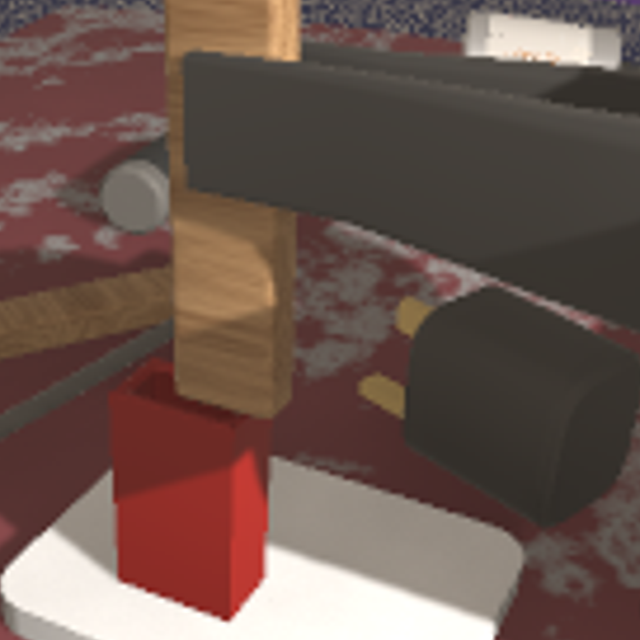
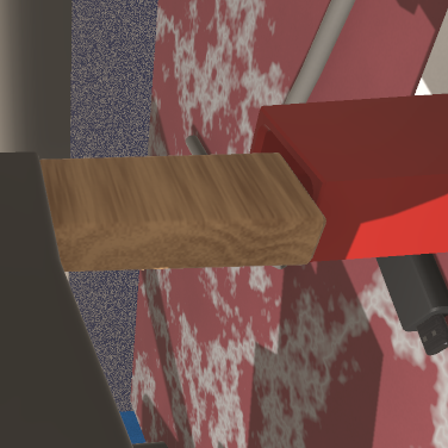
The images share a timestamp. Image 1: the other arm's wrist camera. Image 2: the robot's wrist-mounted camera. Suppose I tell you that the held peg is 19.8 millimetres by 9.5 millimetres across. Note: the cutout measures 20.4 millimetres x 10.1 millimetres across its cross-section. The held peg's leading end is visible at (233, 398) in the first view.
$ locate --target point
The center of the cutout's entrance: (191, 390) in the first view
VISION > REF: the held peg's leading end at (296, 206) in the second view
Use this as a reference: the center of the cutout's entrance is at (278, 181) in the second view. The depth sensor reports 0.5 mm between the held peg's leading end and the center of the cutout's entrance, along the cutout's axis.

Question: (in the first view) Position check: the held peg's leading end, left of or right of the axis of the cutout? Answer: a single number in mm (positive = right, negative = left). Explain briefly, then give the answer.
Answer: Tip at (233, 398), cutout at (191, 390)
Gap along the axis ≈ 0.5 mm
Pushed straight in, it lands at (233, 401)
Its miss has a component of 42.5 px right
Scale that way ≈ 5.56 px/mm
Offset = 42.5 / 5.56 = 7.6 mm
=> 7.6
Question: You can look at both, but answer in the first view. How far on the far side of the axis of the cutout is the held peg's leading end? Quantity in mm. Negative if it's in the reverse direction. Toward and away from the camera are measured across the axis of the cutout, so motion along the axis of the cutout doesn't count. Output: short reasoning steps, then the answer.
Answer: The first view: tip at (233, 398), cutout at (191, 390)
The second view: tip at (296, 206), cutout at (278, 181)
Let g be the gap along the axis, d the offset away from the first view's camera, and s the offset to the right in the first view
s ≈ 7.6 mm
In the first view it looks -1.5 mm out along the axis: 0.86 g + 0.52 d - 0.01 s = -1.5
In the second view it looks 4.2 mm across the axis (down is positive): -1.0 d + 0.09 s = 4.2
Solving: g = 0.5 mm, d = -3.5 mm
=> -3.5
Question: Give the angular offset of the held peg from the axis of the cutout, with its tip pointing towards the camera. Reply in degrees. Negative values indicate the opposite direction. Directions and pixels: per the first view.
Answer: 2
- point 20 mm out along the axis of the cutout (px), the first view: (190, 291)
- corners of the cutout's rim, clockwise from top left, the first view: (128, 389), (156, 365), (254, 392), (228, 418)
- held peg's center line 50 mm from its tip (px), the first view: (232, 127)
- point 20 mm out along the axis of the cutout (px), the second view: (161, 189)
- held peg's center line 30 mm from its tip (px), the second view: (110, 211)
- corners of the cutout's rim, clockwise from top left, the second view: (261, 126), (312, 187), (295, 240), (249, 175)
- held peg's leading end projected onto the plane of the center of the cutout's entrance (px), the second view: (299, 206)
